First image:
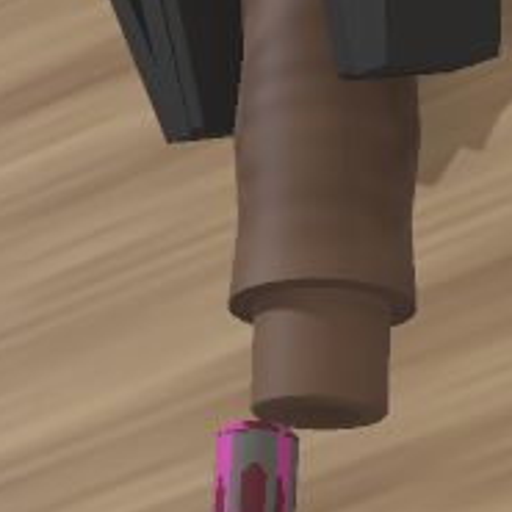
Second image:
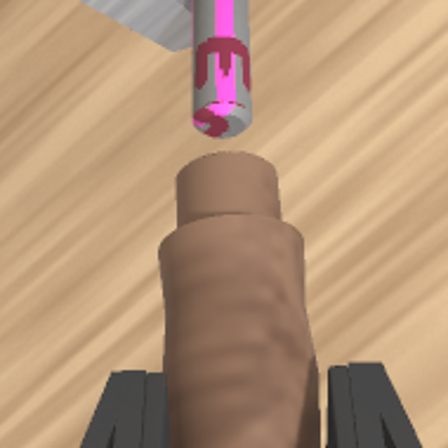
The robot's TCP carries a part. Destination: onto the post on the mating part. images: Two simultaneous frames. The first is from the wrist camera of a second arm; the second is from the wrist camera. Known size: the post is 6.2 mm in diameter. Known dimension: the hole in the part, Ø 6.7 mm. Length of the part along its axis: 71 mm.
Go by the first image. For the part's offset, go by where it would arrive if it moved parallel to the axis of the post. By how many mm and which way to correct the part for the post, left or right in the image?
5 mm left

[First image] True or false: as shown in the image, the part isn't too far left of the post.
True

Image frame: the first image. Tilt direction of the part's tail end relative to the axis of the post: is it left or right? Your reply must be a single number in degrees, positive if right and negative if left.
-1.8
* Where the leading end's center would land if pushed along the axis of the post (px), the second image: [226, 159]
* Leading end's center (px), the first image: [319, 415]

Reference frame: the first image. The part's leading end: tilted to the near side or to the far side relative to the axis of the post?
Near side
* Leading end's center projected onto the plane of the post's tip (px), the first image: [317, 442]

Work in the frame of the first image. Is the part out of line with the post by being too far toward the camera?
No
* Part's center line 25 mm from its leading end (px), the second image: [242, 409]
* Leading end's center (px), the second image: [226, 176]
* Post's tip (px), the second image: [222, 126]
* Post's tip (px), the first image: [258, 426]
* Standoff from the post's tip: 2 mm
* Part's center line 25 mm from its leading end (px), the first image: [327, 107]
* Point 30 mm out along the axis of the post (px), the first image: [283, 37]
